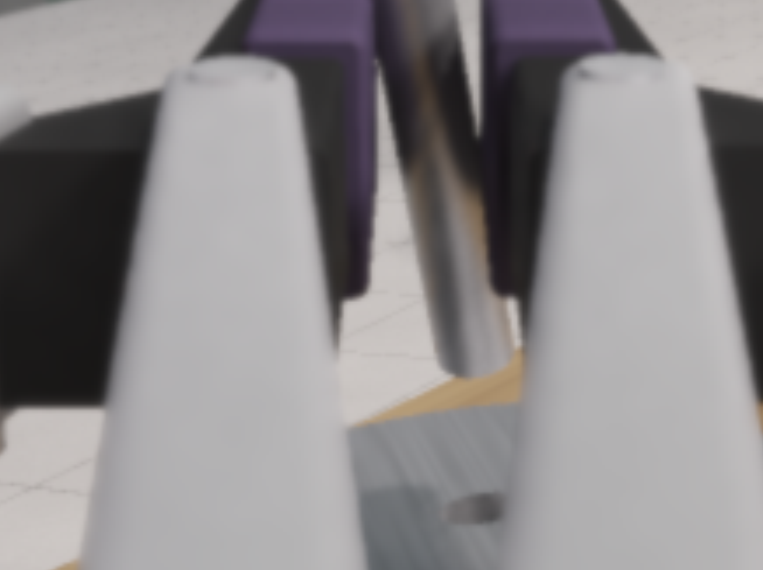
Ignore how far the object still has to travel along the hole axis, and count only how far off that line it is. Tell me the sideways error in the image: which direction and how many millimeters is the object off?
Right, 1.3 mm
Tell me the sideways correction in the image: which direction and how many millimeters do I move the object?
Left, 1.3 mm
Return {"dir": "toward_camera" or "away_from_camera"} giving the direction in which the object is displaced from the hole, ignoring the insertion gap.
{"dir": "away_from_camera"}
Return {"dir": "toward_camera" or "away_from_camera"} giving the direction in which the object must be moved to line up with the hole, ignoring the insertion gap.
{"dir": "toward_camera"}
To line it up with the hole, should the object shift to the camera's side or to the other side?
the camera's side
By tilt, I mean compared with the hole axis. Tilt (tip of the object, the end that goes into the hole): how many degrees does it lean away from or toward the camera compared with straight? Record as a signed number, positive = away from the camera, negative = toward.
22°
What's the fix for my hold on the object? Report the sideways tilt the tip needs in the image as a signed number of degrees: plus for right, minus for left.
-2°
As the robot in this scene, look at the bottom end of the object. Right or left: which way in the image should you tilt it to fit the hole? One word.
left
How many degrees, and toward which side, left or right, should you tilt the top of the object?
2 degrees, right
